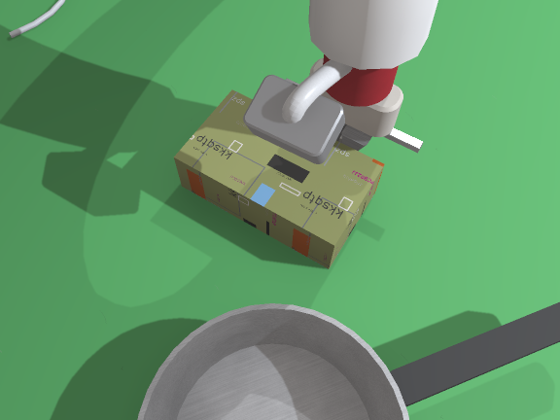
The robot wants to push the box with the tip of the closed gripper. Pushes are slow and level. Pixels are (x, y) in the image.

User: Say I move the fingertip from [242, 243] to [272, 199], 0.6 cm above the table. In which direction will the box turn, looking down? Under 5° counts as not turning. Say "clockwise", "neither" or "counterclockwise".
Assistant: neither
